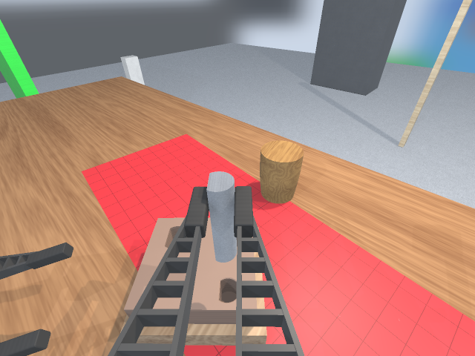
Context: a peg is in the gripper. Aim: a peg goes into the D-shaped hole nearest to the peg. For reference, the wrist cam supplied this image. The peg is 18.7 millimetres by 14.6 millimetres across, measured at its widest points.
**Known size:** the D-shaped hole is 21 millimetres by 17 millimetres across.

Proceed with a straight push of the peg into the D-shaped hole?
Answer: No. Move the peg 1.0 mm towards the camera. Then guide it straight in.

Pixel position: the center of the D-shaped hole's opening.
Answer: (227, 289)

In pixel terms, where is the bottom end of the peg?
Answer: (223, 251)

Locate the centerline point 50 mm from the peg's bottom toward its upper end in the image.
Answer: (219, 199)

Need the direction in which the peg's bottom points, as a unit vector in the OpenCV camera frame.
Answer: [0.02, 0.80, 0.60]

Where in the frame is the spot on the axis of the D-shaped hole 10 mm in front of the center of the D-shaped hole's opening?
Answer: (226, 283)

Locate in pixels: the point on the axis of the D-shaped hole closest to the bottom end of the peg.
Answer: (223, 252)

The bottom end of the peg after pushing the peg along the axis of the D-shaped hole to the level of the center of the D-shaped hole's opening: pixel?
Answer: (227, 288)
